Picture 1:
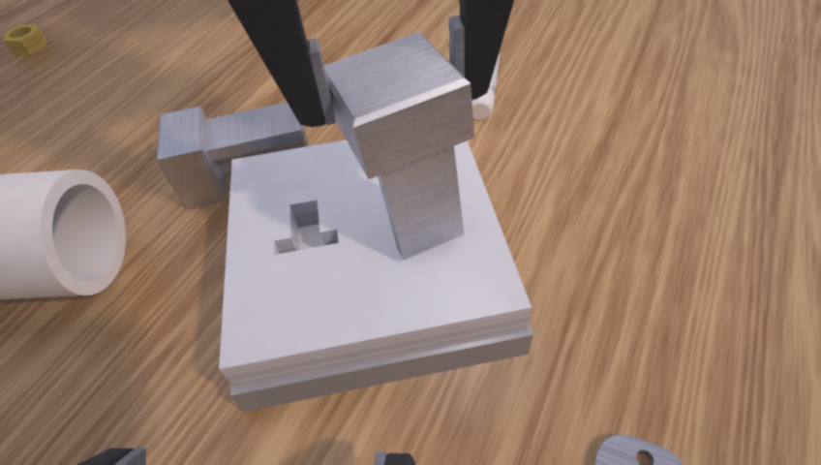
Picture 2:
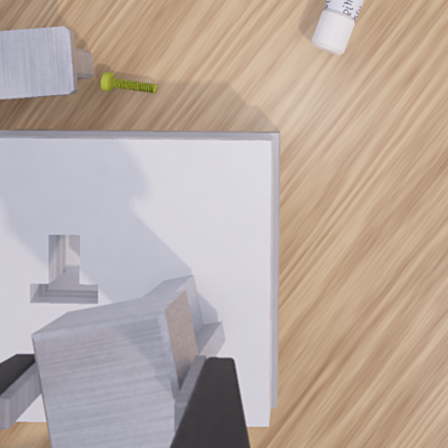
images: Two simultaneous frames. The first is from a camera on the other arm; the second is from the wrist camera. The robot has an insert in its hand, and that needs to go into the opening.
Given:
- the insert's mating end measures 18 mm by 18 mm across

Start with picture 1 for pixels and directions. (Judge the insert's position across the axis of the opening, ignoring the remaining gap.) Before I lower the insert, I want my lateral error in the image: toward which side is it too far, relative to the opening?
The right.
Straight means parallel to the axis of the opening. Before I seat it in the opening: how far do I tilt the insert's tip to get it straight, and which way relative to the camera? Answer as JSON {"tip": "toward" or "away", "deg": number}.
{"tip": "away", "deg": 3}
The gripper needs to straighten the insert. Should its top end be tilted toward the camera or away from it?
toward
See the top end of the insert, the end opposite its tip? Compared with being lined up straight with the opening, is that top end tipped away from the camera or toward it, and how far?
Away from the camera, 3 degrees.
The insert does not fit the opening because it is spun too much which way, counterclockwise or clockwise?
counterclockwise
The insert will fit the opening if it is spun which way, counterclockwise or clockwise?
clockwise
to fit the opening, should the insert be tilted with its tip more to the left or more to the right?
left
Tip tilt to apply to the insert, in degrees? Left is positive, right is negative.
+4°
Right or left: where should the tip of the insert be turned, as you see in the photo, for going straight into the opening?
left
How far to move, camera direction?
12 mm away from the camera.
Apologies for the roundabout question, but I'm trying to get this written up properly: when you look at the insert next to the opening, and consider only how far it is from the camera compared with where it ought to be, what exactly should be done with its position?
Move it farther from the camera
